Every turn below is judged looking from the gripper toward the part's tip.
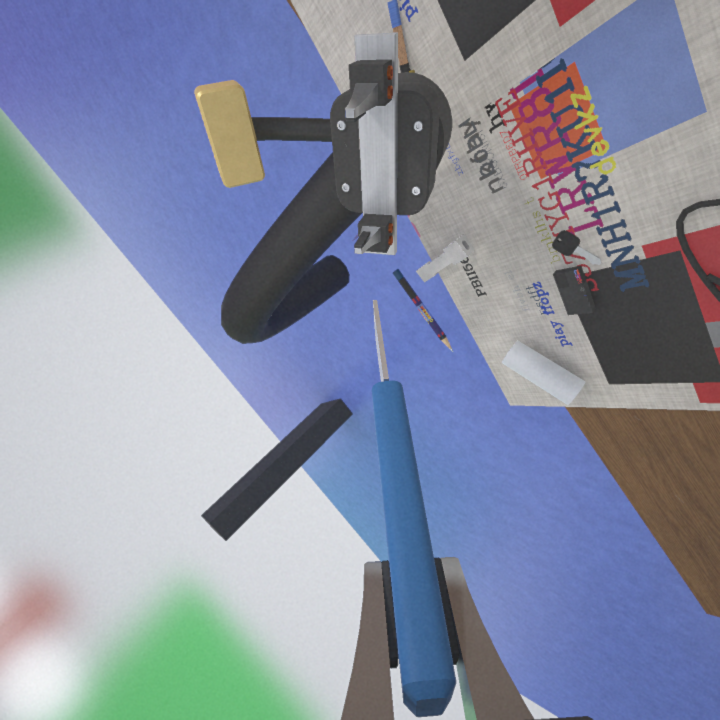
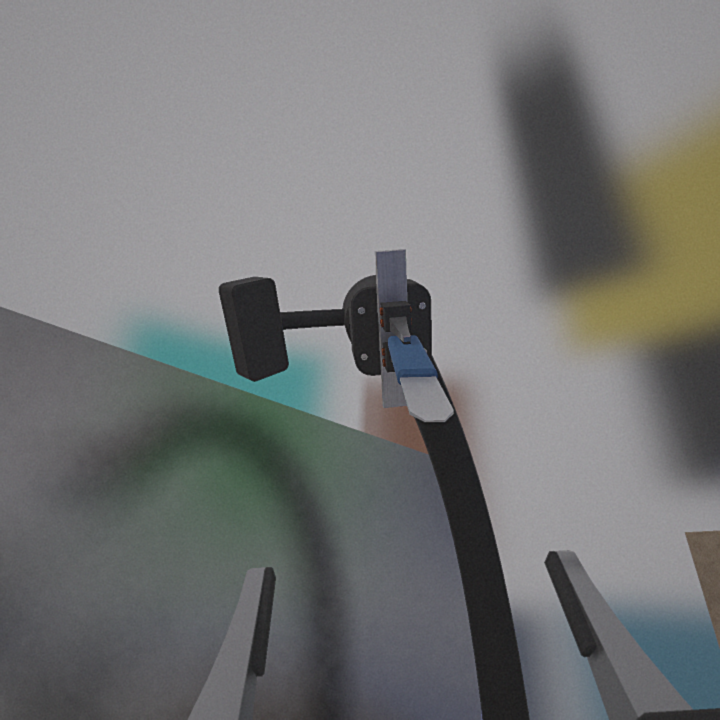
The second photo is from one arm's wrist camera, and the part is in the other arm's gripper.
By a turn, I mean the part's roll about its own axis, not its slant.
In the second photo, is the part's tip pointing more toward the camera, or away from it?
Toward
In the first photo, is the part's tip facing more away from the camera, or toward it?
Away
